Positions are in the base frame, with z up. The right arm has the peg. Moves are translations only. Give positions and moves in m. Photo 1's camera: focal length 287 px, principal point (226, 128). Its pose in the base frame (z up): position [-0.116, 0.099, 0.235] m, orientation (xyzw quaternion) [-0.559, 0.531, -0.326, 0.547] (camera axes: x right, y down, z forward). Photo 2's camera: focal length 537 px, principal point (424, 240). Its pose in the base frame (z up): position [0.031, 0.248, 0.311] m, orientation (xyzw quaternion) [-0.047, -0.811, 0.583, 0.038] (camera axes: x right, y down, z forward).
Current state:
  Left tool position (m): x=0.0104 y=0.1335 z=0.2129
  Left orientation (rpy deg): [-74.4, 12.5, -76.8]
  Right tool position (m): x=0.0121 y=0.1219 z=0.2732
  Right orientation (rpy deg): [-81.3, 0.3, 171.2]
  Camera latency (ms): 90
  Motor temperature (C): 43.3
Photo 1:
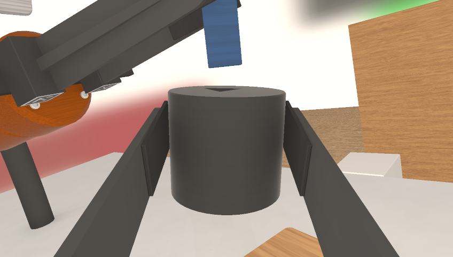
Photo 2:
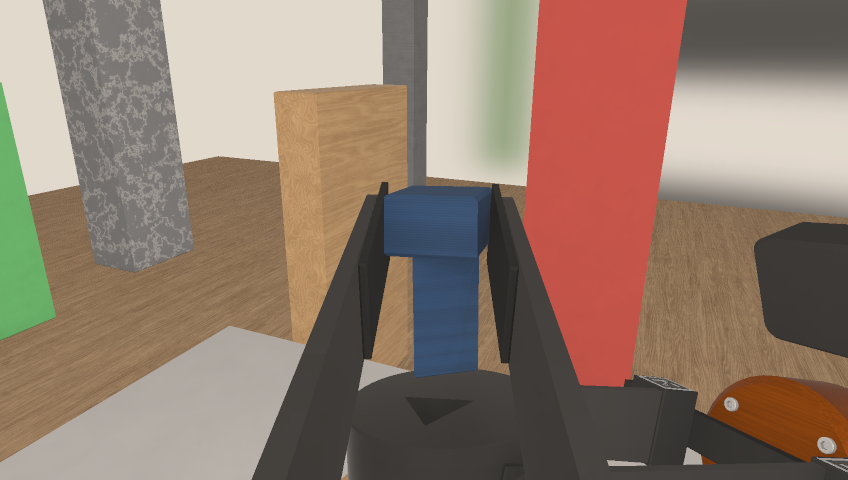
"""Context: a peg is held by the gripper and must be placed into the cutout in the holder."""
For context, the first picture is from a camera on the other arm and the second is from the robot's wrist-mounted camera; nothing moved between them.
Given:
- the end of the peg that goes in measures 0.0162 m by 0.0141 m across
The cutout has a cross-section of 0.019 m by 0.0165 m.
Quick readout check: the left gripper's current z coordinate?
0.2129

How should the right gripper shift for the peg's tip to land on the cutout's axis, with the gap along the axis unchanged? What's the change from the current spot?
x=0.0021 y=0.0004 z=0.0001

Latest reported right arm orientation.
[-81.3, 0.3, 171.2]
